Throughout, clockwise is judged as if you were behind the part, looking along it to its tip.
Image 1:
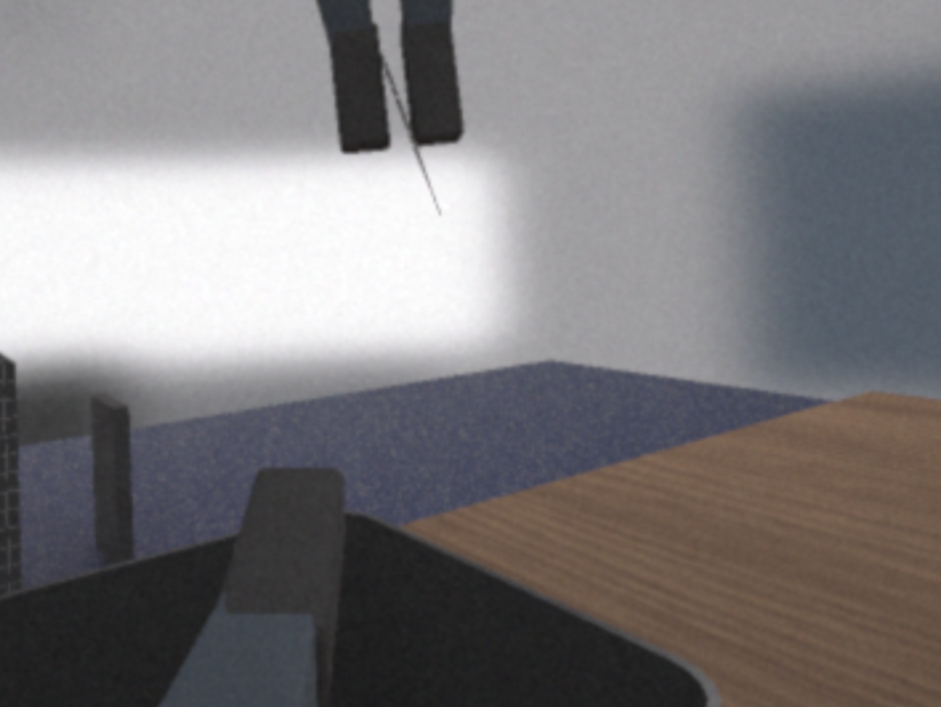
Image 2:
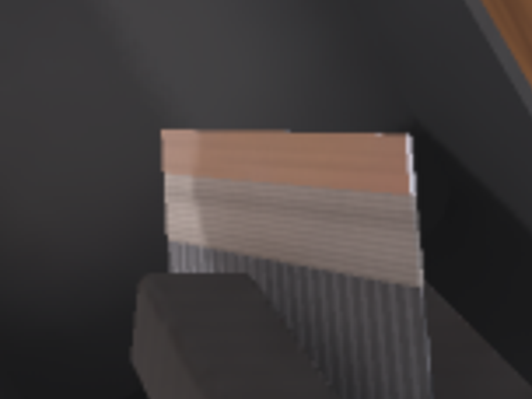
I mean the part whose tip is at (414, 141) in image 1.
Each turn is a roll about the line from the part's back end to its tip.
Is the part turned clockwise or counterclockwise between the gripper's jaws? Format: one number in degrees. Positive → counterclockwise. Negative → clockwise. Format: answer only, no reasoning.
-15
